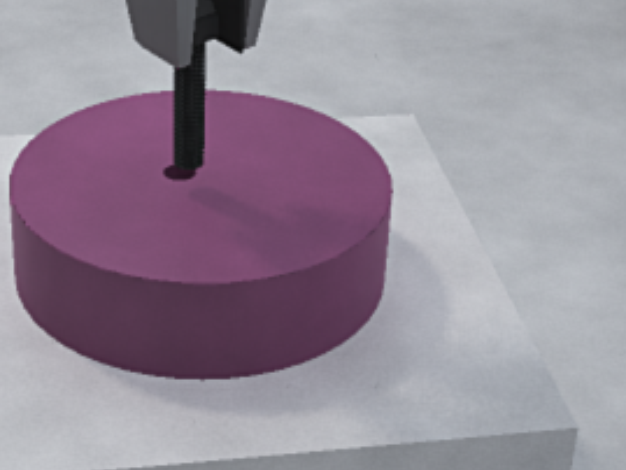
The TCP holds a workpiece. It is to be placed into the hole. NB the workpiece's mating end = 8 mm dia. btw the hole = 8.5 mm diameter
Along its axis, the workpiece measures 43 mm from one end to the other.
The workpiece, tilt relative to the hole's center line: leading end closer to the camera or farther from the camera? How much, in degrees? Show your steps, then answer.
Leading end at (188, 162)
20 mm back along its center line: (189, 92)
If it were straight, that would be at (189, 90)
The difference has a component of 1.5 px closer to the camera
At about 1.9 px/mm, that's 1.5 / 1.9 = 0.8 mm
Its back end leans asin(0.8 / 20) = 2° that way, so its leading end points farther from the camera
Answer: farther, 2°
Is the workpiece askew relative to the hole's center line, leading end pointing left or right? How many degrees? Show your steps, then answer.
Leading end at (188, 162)
20 mm back along its center line: (189, 92)
If it were straight, that would be at (189, 90)
The difference has a component of 0.4 px right
At about 4.13 px/mm, that's 0.4 / 4.13 = 0.1 mm
Its back end leans asin(0.1 / 20) = 0° that way
Answer: 0°
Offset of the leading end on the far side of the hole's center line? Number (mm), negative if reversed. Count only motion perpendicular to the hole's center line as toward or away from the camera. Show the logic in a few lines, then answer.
Leading end at (188, 162), hole at (179, 172)
Gap along the axis ≈ 7.2 mm
Pushed straight in, it lands at (188, 187)
Its miss has a component of 15.0 px closer to the camera
Scale that way ≈ 1.99 px/mm
Offset = 15.0 / 1.99 = 7.5 mm
Answer: -7.5
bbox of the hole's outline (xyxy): [163, 163, 196, 180]
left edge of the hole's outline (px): (163, 172)
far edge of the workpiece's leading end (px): (188, 154)
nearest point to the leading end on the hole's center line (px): (179, 147)
